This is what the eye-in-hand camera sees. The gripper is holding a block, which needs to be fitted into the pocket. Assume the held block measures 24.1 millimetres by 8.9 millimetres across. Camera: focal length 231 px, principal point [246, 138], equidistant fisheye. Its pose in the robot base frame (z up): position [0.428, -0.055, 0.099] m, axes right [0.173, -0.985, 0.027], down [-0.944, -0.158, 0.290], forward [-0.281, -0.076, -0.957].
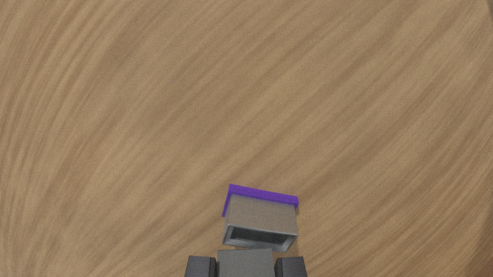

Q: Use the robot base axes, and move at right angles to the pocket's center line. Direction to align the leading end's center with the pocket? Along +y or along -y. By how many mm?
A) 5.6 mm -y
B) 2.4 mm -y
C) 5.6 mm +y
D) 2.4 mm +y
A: A
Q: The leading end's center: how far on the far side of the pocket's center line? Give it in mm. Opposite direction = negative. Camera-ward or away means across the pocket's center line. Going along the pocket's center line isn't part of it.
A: 5.4
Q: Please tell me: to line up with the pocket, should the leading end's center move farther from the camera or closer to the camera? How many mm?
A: 5.4 mm closer
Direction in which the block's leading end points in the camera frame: [-0.06, -0.67, 0.74]
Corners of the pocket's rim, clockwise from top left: [233, 229], [290, 238], [282, 249], [229, 242]
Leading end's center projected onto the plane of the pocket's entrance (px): [244, 246]
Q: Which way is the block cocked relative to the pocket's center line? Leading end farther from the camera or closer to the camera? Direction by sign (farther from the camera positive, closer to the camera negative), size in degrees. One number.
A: -10
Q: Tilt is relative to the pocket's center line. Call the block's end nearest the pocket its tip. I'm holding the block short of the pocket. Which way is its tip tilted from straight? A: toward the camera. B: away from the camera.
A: A
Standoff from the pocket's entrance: 2.8 mm
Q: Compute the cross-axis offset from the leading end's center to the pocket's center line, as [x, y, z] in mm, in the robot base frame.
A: [6.3, -5.6, 1.8]
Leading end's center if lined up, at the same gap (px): [259, 245]
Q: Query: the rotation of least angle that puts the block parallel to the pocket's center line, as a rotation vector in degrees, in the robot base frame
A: [-7, 9, -2]
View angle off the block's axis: 70°
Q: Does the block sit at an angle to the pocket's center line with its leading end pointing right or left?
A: Left
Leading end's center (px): [244, 251]
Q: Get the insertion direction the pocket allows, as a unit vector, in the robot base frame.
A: [0.26, -0.02, -0.97]
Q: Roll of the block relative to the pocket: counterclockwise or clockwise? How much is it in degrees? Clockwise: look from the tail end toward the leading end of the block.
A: 14° counterclockwise
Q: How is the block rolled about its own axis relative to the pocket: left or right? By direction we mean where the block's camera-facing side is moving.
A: Left
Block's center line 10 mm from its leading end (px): [245, 271]
